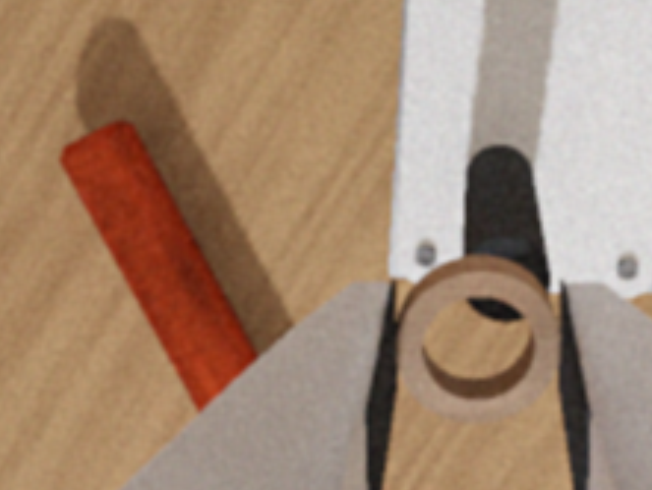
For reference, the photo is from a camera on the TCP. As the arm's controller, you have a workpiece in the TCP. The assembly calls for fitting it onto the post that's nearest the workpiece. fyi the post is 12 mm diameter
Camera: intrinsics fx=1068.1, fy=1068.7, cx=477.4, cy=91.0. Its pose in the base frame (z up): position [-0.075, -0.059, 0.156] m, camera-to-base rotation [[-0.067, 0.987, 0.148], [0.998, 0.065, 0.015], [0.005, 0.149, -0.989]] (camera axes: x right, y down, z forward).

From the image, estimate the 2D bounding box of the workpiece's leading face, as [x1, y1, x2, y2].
[396, 254, 554, 400]

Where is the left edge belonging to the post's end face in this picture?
(460, 281)

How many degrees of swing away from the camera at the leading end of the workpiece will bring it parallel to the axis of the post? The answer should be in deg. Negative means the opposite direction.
0

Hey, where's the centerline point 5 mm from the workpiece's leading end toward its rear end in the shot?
(478, 346)

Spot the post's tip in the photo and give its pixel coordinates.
(506, 280)

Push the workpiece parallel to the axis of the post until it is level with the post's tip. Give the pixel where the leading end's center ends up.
(475, 312)

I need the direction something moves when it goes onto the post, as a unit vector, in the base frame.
[-0.07, 0.00, -1.00]

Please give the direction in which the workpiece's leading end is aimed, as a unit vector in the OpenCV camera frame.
[-0.07, -0.23, 0.97]

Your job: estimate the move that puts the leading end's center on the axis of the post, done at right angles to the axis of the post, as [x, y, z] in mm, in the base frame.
[-4.7, 3.6, 0.3]

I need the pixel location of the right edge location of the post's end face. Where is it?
(551, 278)

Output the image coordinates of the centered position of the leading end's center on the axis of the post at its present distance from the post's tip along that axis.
(507, 295)

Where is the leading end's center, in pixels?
(475, 328)

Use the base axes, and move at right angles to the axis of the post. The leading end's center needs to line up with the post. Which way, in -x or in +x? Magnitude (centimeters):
0.47 cm -x

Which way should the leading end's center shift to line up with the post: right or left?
Right

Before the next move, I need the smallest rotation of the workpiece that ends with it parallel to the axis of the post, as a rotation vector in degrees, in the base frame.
[4, 0, 0]

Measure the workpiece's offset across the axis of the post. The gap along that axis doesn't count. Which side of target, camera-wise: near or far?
Far.

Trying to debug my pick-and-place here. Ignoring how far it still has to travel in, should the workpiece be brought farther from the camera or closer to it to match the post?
Closer

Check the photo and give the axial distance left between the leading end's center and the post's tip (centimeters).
0.50

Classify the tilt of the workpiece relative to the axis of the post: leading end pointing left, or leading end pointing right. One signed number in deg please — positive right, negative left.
-4
